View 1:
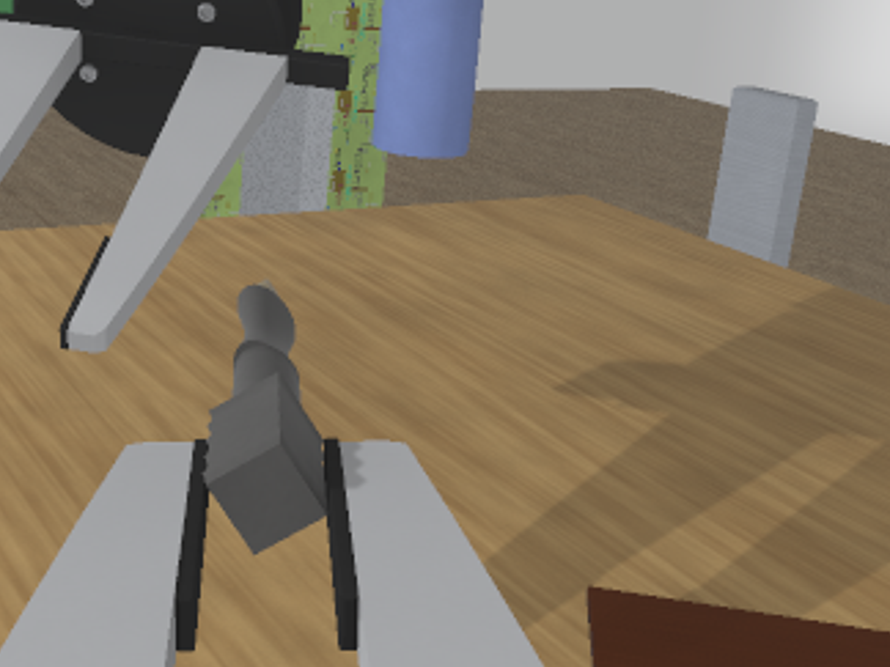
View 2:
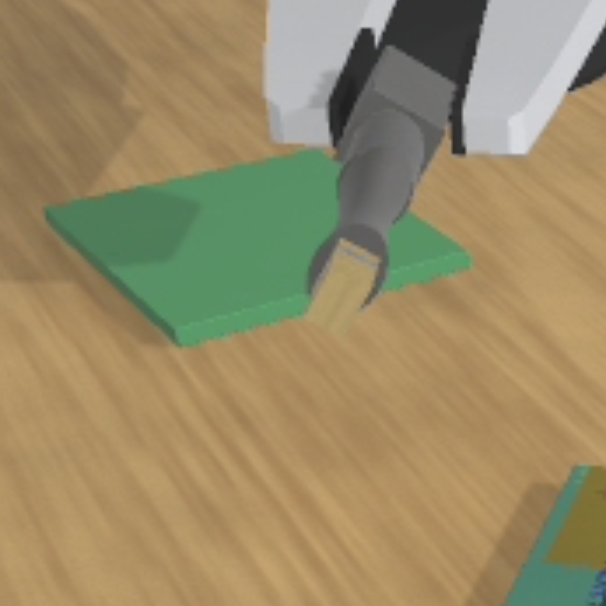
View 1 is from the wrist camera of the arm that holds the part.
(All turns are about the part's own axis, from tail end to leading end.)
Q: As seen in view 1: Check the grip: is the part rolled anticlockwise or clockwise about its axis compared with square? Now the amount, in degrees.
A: Anticlockwise, 31.0 degrees

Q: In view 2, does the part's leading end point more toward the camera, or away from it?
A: Toward
